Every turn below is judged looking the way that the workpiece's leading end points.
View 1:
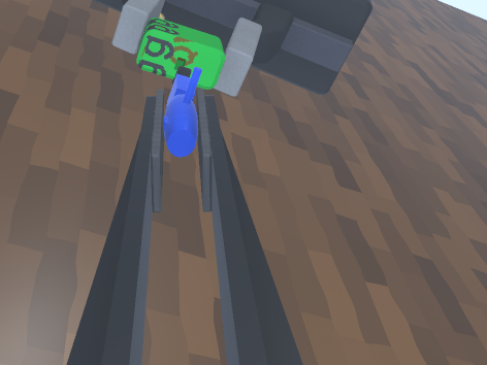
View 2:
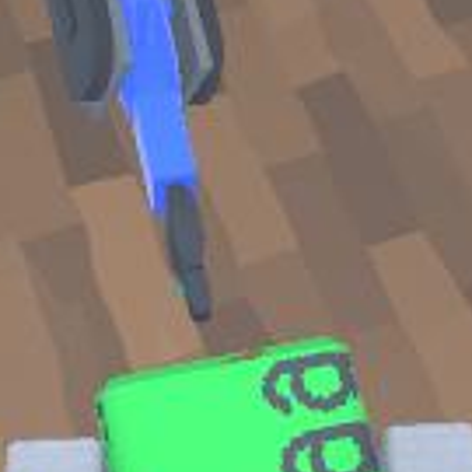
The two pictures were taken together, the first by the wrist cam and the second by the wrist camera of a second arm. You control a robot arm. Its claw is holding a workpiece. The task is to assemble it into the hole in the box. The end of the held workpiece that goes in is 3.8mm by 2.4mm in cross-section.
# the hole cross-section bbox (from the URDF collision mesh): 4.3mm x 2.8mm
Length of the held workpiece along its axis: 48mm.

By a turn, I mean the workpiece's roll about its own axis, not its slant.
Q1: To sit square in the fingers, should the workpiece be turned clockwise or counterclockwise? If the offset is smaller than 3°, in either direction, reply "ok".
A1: counterclockwise
